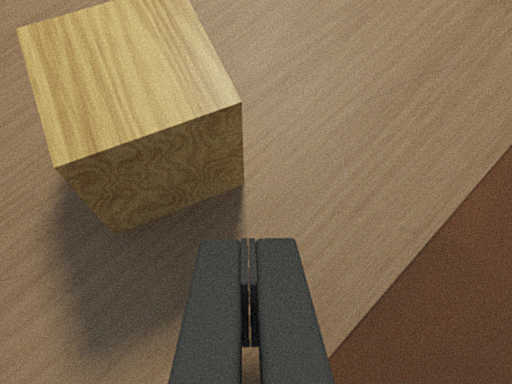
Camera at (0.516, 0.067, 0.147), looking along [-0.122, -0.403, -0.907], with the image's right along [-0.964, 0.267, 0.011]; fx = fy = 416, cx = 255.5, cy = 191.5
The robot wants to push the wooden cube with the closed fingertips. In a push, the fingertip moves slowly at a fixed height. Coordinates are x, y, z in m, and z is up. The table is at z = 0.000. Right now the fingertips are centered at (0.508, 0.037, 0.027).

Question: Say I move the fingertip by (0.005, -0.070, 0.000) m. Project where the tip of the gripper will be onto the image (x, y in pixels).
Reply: (186, 85)

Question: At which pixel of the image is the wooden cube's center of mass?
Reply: (144, 116)

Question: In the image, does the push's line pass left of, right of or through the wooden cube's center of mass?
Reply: Right of it

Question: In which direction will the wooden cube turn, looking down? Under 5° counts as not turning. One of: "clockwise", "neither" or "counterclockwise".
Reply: counterclockwise
